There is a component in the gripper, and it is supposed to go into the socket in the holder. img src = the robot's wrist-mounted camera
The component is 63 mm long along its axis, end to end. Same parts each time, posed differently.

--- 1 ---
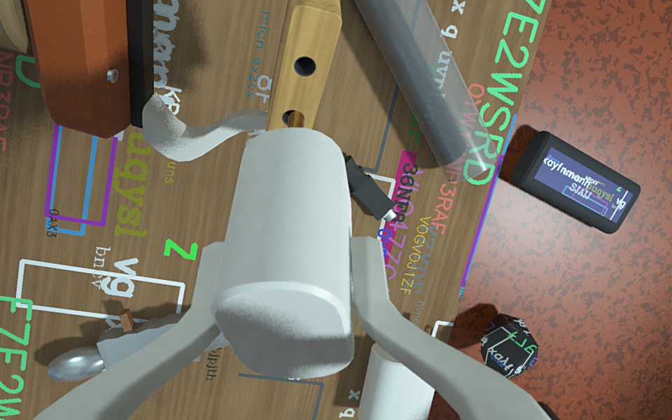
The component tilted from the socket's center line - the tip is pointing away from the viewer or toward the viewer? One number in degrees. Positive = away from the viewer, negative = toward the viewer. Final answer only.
-1

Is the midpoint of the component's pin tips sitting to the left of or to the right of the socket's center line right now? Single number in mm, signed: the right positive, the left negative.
1.7

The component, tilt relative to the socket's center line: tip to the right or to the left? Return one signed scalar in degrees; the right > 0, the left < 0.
2

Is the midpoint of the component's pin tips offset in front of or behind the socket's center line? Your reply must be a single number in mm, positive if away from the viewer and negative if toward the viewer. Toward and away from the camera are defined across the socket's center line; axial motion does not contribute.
5.4

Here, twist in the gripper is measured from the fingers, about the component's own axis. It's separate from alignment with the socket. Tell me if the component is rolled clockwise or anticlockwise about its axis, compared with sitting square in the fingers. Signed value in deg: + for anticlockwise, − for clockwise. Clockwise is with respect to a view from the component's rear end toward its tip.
7

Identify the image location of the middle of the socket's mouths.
[298, 93]

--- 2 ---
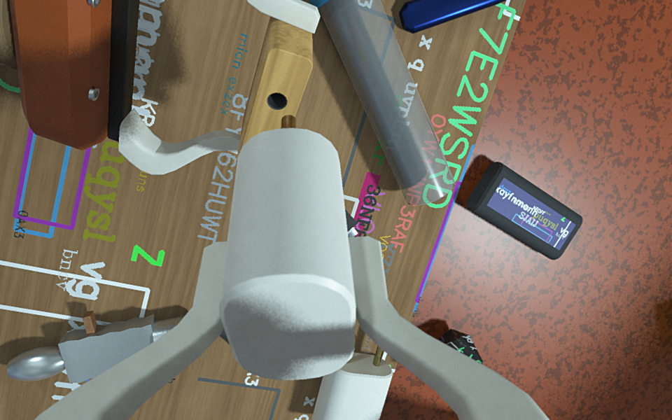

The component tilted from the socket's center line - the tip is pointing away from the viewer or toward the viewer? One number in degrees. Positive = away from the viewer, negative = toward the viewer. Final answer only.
1

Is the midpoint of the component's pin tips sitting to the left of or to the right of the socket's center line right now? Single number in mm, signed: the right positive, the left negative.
7.3

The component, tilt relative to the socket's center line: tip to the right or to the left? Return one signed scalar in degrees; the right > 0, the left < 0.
-1

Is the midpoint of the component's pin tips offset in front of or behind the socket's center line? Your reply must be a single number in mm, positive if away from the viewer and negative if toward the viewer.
-8.0

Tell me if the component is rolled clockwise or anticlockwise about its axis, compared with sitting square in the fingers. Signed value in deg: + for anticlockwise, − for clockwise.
0

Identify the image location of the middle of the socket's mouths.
[269, 124]

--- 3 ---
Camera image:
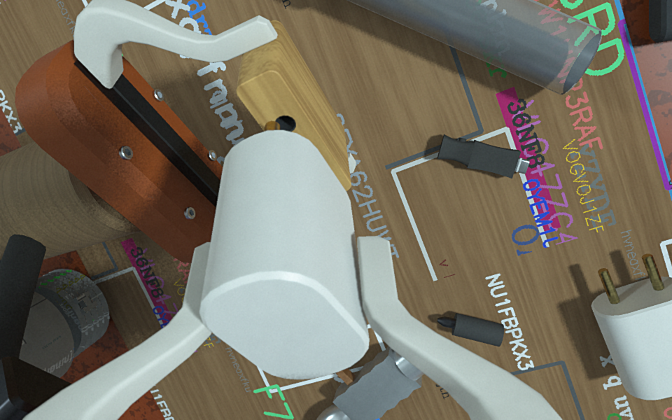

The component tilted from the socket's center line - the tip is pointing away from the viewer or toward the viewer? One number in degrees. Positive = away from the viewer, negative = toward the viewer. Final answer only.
1

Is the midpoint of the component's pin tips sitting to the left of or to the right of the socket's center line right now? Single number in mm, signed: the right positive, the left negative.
-3.4

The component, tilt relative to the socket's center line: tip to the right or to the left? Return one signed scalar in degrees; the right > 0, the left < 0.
0

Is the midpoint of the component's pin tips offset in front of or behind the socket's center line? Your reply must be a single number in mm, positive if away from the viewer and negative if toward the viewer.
-4.7

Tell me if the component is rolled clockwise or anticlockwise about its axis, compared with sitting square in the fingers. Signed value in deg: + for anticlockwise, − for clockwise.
26

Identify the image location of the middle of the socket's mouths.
[300, 146]
